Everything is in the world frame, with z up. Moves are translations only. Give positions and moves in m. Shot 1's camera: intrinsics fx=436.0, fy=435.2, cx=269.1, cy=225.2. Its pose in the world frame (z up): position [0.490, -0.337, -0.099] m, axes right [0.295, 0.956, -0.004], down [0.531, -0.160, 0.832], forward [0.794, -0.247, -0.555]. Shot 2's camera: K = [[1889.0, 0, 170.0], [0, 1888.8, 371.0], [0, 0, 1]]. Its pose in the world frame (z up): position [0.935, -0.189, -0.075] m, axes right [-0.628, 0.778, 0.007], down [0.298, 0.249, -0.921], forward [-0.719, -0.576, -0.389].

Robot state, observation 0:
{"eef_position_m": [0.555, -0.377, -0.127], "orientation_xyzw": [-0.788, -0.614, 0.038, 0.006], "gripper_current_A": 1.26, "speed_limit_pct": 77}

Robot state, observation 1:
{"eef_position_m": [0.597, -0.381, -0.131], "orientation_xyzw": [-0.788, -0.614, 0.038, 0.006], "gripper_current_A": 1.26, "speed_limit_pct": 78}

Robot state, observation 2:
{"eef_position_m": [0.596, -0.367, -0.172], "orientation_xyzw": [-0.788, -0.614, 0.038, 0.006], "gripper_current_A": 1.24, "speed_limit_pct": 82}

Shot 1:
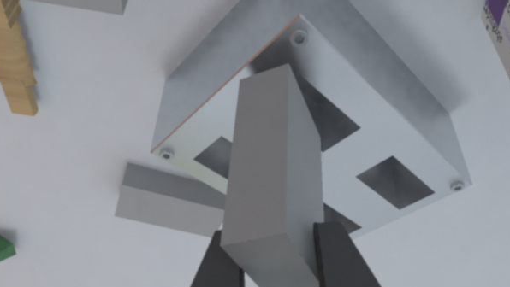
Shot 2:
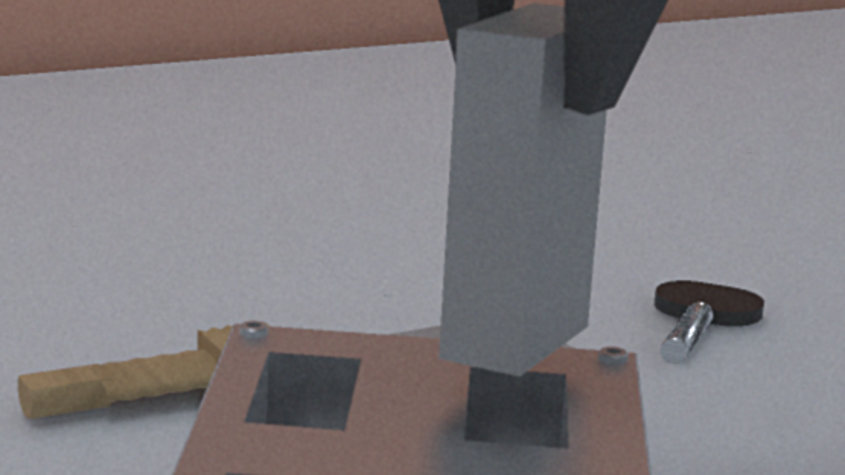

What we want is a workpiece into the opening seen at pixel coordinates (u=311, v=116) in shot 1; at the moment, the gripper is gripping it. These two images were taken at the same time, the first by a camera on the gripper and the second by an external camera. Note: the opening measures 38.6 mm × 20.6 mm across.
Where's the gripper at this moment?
[0.596, -0.367, -0.172]

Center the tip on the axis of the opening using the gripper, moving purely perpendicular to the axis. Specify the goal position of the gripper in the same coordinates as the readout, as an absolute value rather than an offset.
[0.609, -0.358, -0.172]

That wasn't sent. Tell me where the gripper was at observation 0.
[0.555, -0.377, -0.127]

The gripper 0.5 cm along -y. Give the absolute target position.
[0.596, -0.372, -0.172]
